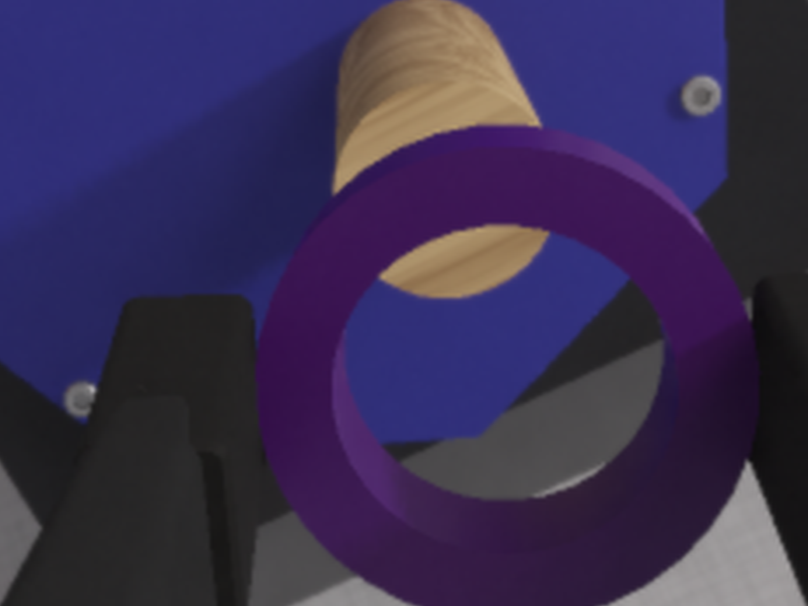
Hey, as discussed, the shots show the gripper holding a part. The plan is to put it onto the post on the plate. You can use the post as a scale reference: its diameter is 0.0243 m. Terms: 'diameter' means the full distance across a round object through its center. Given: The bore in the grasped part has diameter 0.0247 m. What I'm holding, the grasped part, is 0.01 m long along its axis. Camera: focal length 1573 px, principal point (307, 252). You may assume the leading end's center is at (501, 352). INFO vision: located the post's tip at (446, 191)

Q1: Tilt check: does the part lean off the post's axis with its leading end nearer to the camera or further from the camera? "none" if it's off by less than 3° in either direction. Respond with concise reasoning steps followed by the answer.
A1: Leading end at (501, 352)
10 mm back along its center line: (502, 393)
If it were straight, that would be at (514, 402)
The difference has a component of 10.9 px nearer to the camera
At about 12.86 px/mm, that's 10.9 / 12.86 = 0.8 mm
Its rear end leans asin(0.8 / 10) = 5° that way, so its leading end points further from the camera
=> further

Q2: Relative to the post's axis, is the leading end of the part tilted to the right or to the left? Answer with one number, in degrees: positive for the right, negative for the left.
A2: 4
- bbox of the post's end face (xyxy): [335, 81, 559, 297]
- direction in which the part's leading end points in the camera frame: [0.11, -0.24, 0.97]
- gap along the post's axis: 49.3 mm
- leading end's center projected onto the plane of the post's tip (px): (459, 185)
